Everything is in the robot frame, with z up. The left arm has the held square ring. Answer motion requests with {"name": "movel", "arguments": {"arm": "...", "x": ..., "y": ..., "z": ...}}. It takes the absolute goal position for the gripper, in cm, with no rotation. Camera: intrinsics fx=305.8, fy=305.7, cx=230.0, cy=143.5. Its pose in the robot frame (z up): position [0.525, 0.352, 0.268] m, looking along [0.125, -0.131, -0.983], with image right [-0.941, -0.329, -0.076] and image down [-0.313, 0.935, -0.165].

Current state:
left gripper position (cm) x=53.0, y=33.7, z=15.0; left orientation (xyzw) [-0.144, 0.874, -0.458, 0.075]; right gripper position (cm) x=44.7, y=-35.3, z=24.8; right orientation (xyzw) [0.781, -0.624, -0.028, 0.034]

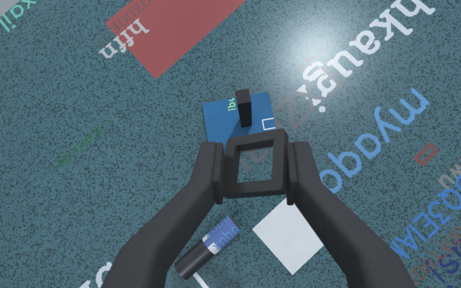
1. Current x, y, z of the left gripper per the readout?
x=53.0, y=33.7, z=15.0

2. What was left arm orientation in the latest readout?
[-0.144, 0.874, -0.458, 0.075]

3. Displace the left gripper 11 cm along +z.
{"name": "movel", "arguments": {"arm": "left", "x": 53.0, "y": 33.7, "z": 26.0}}
